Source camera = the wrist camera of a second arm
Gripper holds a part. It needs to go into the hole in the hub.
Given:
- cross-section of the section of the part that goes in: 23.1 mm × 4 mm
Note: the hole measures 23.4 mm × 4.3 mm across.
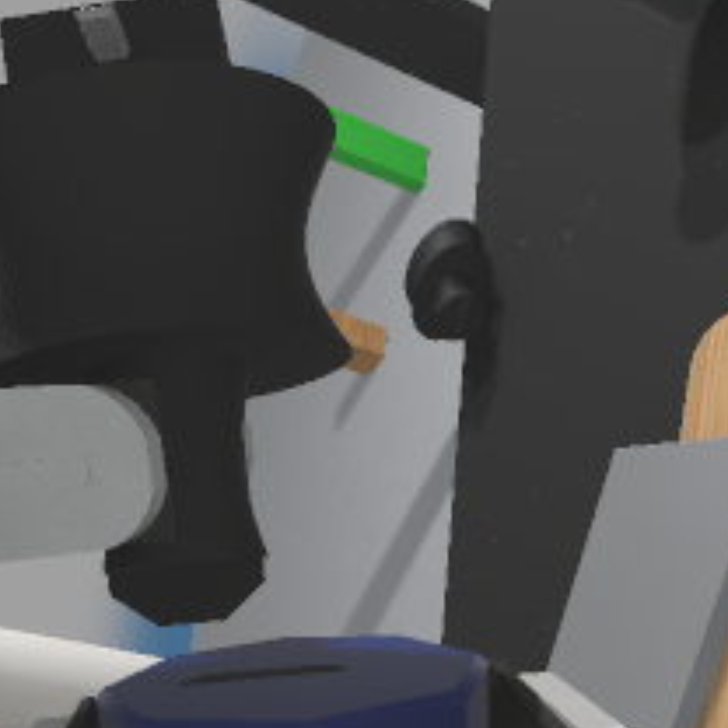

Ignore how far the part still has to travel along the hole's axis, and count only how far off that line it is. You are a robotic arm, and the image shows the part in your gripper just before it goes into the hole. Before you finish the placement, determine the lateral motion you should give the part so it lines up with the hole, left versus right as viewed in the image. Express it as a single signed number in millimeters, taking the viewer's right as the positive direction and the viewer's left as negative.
+9.7 mm

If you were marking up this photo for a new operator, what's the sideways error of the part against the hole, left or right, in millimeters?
Left, 9.7 mm

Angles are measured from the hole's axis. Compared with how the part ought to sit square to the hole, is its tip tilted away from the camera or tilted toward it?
Toward it
